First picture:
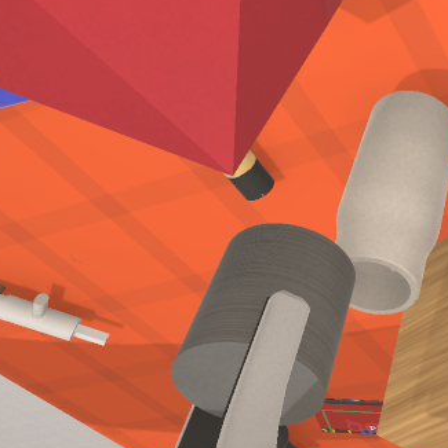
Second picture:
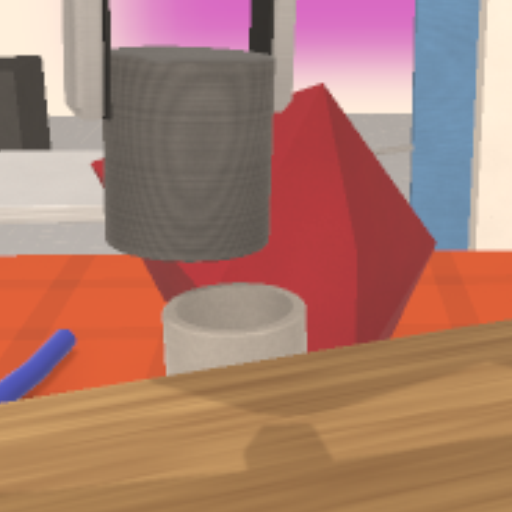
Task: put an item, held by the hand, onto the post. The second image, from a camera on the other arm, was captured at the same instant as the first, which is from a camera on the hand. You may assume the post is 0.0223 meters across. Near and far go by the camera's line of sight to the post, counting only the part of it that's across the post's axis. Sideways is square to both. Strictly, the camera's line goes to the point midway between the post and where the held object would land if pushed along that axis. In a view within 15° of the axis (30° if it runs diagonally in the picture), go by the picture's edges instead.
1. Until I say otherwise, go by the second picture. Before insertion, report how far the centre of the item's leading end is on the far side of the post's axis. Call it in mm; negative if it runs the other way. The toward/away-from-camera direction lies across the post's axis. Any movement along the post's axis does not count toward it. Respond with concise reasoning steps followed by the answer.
The second picture: leading end at (187, 238), post at (234, 306)
The first picture: leading end at (291, 268), post at (372, 287)
Let g be the gap along the axis, d the offset away from the second picture's camera, and s the offset to the right in the second picture
s ≈ -7.0 mm
In the second picture it looks 11.7 mm out along the axis: 0.93 g + 0.37 d + 0.01 s = 11.7
In the first picture it looks 0.0 mm out along the axis: 0.8 g - 0.42 d - 0.43 s = 0.0
Solving: g = 5.6 mm, d = 17.8 mm
So: 17.8
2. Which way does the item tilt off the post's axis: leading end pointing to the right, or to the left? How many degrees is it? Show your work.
Leading end at (187, 238)
30 mm back along its center line: (189, 57)
If it were straight, that would be at (177, 57)
The difference has a component of 11.4 px to the right
At about 6.35 px/mm, that's 11.4 / 6.35 = 1.8 mm
Its rear end leans asin(1.8 / 30) = 3° that way, so its leading end points to the left
So: Left, 3°
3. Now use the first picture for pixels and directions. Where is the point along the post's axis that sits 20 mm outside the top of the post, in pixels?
(352, 359)
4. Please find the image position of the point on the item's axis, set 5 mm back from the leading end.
(285, 285)
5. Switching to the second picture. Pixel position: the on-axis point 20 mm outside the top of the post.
(229, 180)
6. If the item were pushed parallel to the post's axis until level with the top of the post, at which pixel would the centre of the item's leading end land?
(189, 270)
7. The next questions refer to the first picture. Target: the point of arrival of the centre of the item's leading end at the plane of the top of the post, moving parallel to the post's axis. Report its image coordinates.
(299, 248)
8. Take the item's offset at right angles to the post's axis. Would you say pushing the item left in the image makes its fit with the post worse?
Yes
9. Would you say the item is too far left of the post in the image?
Yes
